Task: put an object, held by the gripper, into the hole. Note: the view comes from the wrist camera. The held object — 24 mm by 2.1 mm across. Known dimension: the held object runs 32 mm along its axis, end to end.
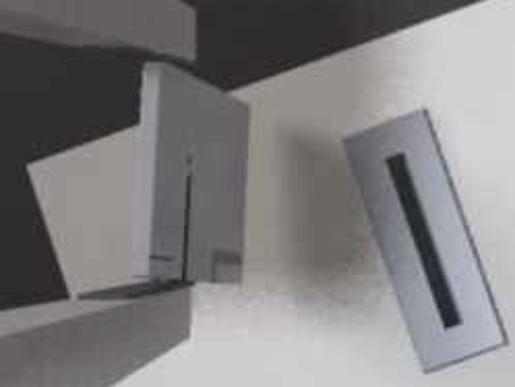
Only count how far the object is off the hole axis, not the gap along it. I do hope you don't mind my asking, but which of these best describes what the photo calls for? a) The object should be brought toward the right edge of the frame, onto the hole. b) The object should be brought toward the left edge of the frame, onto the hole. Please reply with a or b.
a
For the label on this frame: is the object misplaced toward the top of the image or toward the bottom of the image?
Top
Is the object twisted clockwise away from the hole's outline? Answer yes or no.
Yes
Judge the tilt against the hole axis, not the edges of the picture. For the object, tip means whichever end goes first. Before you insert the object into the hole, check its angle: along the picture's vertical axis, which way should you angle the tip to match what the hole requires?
Up
